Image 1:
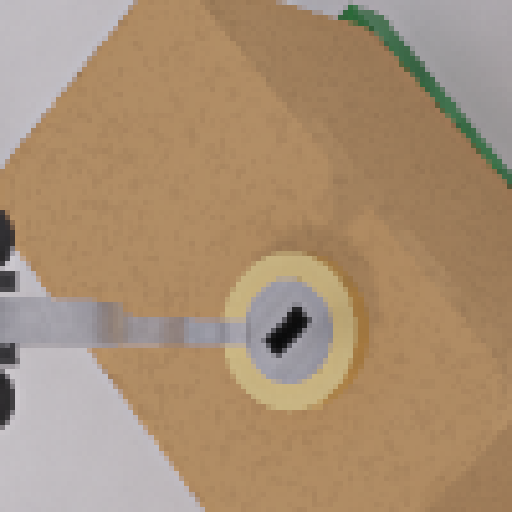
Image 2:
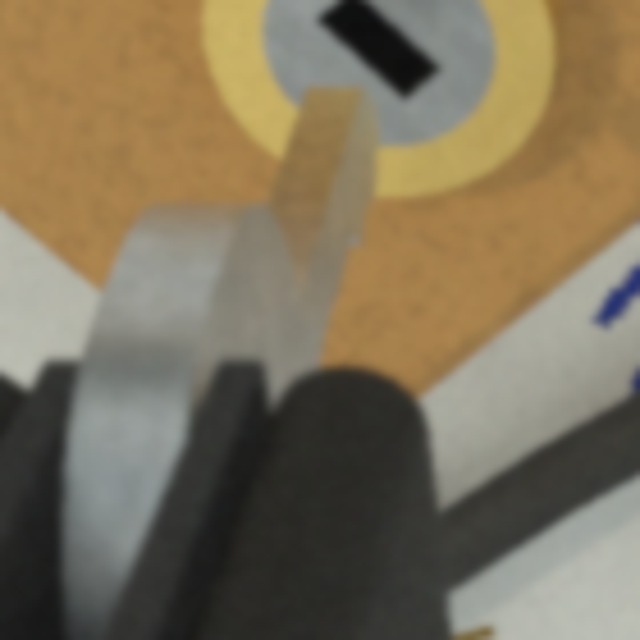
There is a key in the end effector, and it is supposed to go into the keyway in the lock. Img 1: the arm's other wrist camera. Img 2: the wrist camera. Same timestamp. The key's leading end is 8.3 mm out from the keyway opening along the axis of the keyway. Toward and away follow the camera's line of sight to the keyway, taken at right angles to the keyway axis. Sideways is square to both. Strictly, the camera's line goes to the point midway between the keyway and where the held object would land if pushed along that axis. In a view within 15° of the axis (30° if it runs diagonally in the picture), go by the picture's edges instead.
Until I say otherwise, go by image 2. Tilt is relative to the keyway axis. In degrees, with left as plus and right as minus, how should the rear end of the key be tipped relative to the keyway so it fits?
+2°

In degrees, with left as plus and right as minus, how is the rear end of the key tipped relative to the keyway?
-2°

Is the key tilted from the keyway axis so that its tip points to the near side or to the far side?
Far side

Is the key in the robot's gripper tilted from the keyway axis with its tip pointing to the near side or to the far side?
Far side

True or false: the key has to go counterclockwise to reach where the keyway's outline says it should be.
True.

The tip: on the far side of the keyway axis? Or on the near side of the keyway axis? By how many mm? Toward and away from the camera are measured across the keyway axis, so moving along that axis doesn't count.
0.0 mm
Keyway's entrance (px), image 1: [287, 331]
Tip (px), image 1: [244, 334]
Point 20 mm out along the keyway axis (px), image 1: [175, 338]
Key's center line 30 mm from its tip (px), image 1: [35, 327]
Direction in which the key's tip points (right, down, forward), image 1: [0.42, 0.10, 0.90]
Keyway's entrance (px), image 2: [379, 44]
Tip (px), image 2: [349, 117]
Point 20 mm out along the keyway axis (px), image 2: [302, 233]
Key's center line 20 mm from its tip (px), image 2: [289, 313]
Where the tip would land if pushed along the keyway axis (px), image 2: [379, 44]
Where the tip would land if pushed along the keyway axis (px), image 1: [287, 331]

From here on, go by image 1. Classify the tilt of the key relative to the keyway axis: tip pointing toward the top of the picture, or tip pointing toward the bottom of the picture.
Down

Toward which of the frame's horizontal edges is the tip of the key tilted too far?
Toward the bottom edge
